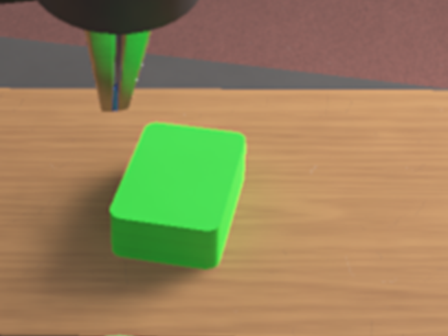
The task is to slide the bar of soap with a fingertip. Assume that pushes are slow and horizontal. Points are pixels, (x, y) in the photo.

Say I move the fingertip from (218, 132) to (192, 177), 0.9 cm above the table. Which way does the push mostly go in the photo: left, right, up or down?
down

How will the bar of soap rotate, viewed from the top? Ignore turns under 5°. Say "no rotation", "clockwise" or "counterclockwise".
no rotation
